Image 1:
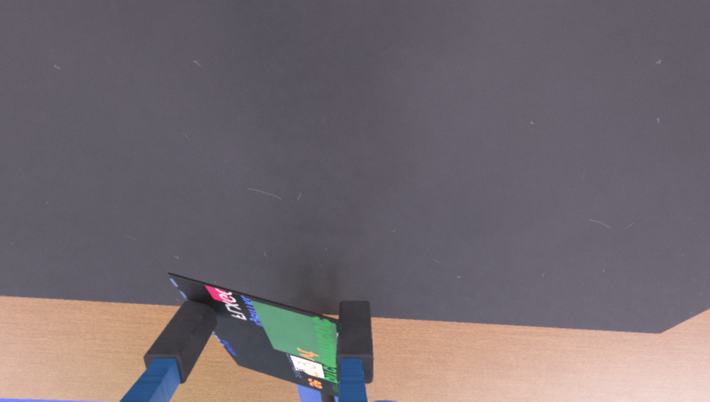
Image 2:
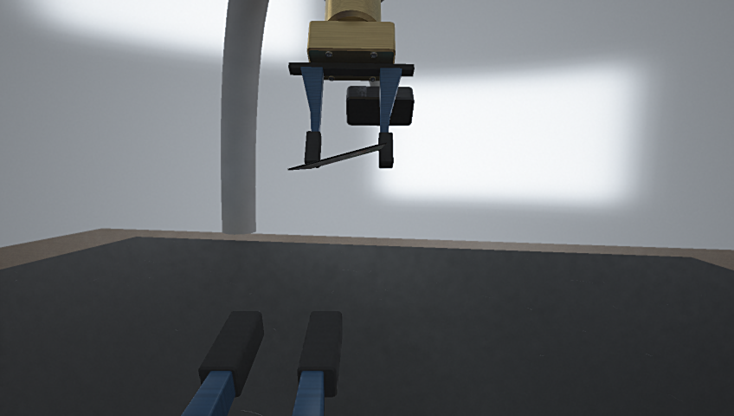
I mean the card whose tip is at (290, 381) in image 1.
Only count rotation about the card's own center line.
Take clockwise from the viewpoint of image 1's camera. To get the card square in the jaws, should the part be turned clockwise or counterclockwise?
Counterclockwise

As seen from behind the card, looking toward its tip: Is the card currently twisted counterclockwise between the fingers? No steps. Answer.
No

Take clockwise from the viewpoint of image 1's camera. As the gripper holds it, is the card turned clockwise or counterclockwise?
Clockwise

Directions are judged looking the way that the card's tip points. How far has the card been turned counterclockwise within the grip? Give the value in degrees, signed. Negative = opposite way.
-15.7
